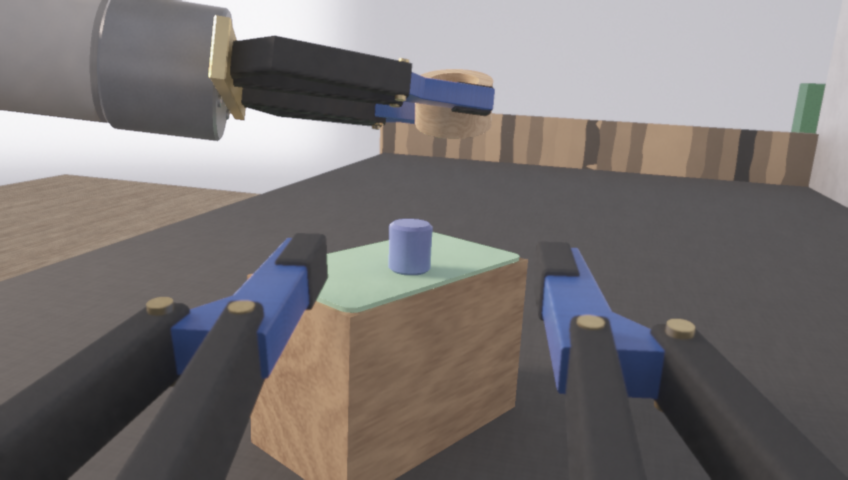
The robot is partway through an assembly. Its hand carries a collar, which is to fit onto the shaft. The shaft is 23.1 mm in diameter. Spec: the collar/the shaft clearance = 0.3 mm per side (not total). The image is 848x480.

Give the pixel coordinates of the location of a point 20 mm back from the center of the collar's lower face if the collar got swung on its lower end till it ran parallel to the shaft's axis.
[455, 82]
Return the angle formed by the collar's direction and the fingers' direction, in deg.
79 deg
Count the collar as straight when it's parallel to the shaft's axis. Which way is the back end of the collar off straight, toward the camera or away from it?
Toward the camera, by 16°.
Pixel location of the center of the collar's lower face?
[453, 124]
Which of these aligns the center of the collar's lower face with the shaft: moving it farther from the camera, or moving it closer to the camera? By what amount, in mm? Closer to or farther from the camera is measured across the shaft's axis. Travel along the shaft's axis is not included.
Can't tell exactly from this view: somewhere between 12.0 mm farther and 22.0 mm farther. A closer look or another angle would help.
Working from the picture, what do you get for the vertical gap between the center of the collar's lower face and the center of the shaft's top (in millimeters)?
54.3 mm
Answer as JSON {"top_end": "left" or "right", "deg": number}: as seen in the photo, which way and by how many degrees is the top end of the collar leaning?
{"top_end": "left", "deg": 3}
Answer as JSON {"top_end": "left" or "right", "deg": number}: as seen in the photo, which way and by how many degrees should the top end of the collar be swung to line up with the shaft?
{"top_end": "right", "deg": 3}
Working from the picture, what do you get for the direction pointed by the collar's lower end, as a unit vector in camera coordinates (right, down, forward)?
[0.02, 0.86, 0.51]
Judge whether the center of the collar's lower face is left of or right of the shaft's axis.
Right
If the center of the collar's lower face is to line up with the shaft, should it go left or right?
Left
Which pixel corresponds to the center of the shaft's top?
[411, 223]
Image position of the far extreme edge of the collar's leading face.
[452, 111]
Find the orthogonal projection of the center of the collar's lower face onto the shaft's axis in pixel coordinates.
[415, 120]
